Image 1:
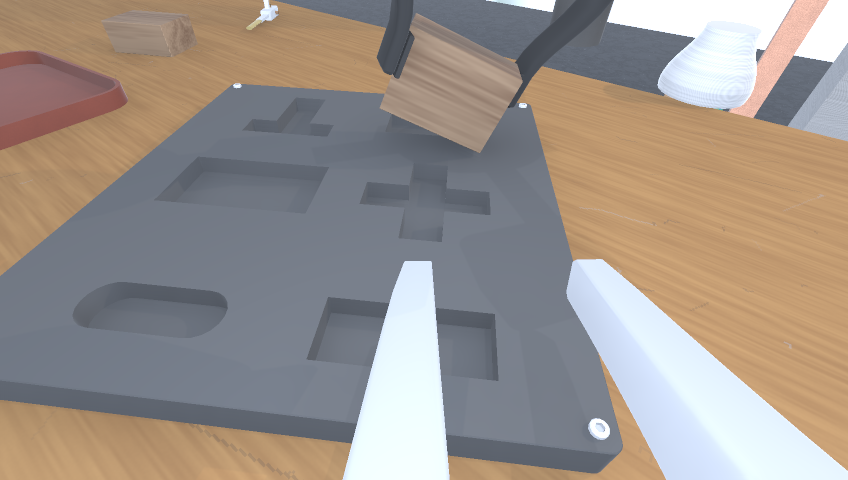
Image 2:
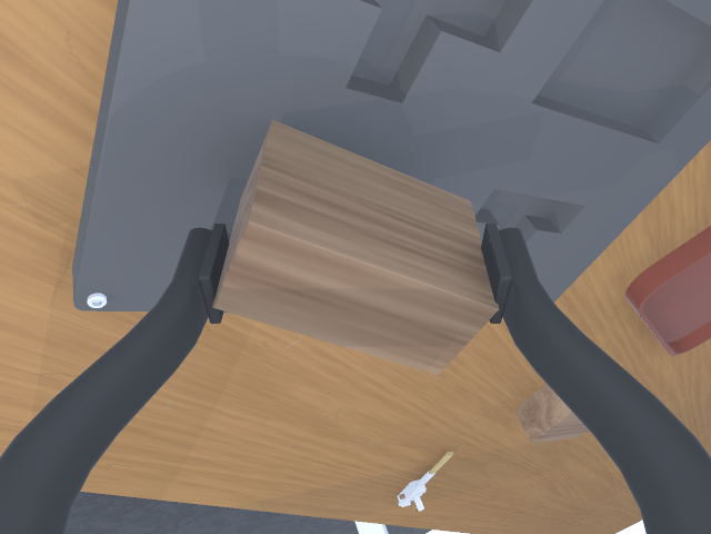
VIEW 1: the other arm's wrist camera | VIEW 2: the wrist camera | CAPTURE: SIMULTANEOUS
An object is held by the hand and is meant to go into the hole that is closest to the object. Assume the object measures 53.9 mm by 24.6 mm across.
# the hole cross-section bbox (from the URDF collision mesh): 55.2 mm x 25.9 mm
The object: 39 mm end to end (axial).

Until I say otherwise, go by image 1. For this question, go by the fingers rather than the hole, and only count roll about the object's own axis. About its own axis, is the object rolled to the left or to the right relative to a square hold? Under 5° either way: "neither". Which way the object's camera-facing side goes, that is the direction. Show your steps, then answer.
Across its leading end, its midline runs from (383, 99) to (478, 142)
Square in the fingers, that would run from (384, 110) to (474, 131)
So it's rolled about 25° to the left
Final answer: Left

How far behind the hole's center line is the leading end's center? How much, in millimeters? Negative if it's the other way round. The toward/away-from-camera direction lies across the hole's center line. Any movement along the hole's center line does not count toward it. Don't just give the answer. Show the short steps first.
Image 1: leading end at (432, 121), hole at (436, 124)
Image 2: leading end at (355, 199), hole at (309, 226)
Let g be the gap along the axis, d the offset away from image 1's camera, and s the offset to the right in image 1
s ≈ -2.5 mm
In image 1 it looks 1.6 mm out along the axis: 0.9 g + 0.43 d = 1.6
In image 2 it looks 13.8 mm across the axis (right is positive): -0.6 d - 0.8 s = 13.8
Solving: g = 11.2 mm, d = -19.7 mm
Final answer: -19.7

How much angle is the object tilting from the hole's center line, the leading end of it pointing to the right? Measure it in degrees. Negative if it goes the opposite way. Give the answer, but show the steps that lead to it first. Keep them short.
Leading end at (432, 121)
30 mm back along its center line: (459, 65)
If it were straight, that would be at (436, 59)
The difference has a component of 23.6 px to the right
At about 2.17 px/mm, that's 23.6 / 2.17 = 10.9 mm
Its rear end leans asin(10.9 / 30) = 21° that way, so its leading end points to the left
Final answer: -21

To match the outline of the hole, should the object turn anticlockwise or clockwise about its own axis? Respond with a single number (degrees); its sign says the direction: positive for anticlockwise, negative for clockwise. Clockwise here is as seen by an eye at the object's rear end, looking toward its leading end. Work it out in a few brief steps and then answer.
Across its leading end, its midline runs from (383, 99) to (478, 142)
Matched to the hole, that would run from (383, 99) to (478, 142)
So it's rolled about 0°
Final answer: 0
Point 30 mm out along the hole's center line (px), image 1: (440, 70)
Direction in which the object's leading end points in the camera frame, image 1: [-0.39, 0.67, 0.63]
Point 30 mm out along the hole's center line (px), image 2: (342, 305)
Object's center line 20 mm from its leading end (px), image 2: (355, 249)
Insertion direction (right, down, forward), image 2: [-0.34, -0.72, 0.60]
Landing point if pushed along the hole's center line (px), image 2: (341, 172)
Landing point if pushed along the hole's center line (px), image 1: (431, 141)

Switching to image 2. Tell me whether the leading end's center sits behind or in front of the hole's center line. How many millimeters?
13.5 mm in front

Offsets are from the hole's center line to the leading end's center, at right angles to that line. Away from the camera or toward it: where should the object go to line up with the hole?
Away from it
